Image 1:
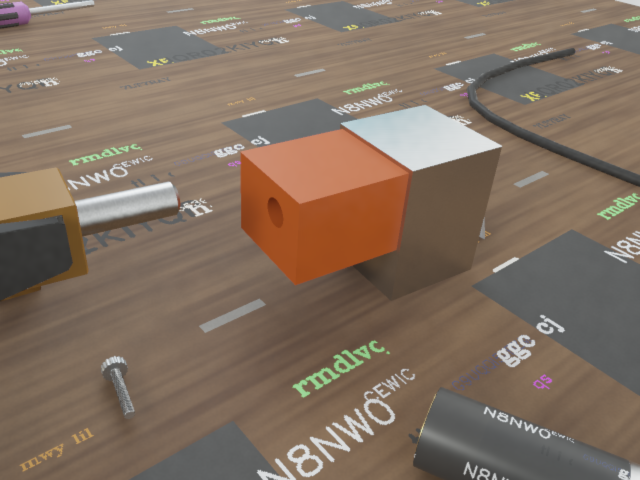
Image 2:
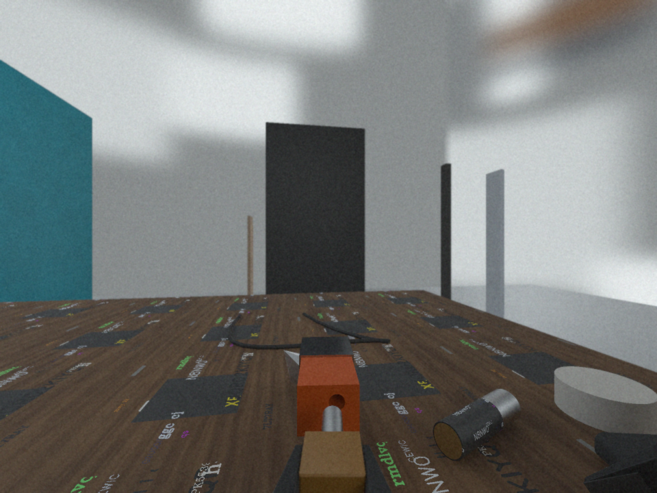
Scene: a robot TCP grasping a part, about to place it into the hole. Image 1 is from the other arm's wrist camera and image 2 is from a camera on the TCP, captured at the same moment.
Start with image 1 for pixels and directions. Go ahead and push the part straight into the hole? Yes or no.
No. Swing the part's rear end 2.4 deg closer to the camera, pivoting on its tip. Shift the part 11.2 mm down in the image and 2.7 mm farther from the camera. Then guide it straight in.
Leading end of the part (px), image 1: [175, 197]
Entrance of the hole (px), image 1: [275, 212]
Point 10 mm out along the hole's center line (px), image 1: [245, 221]
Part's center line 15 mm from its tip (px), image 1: [120, 209]
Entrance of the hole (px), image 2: [336, 402]
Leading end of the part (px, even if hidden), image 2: [332, 414]
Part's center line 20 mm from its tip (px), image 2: [332, 445]
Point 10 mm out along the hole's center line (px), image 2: [338, 413]
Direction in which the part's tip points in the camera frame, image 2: [0.00, 0.00, 1.00]
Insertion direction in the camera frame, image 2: [-0.05, 0.00, 1.00]
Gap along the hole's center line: 28.7 mm
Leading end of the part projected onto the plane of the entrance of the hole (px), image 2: [329, 383]
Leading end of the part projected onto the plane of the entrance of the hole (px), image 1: [269, 174]
